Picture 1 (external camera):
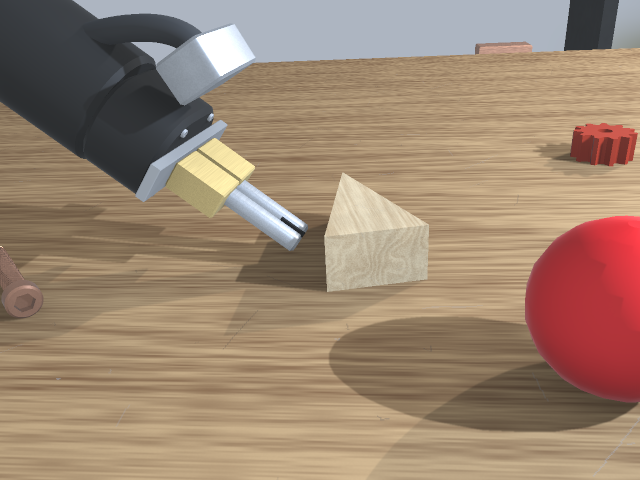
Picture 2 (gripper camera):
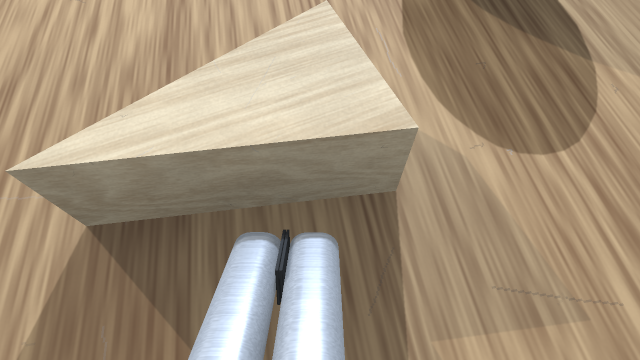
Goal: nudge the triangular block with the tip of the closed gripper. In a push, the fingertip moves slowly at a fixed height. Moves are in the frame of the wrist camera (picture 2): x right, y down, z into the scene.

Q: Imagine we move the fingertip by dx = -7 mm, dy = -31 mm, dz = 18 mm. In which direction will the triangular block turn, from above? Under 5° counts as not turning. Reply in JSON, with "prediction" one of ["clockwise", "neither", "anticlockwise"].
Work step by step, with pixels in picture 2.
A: The push goes from (287, 244) to (270, 133).
In picture 2, it goes mostly up.
The center of mass is at (269, 128). Projected to the push's height, it's at (270, 133).
The push's line passes through the center of mass.
Pushing up, through the center of mass, slides it with almost no turn.
Answer: {"prediction": "neither"}
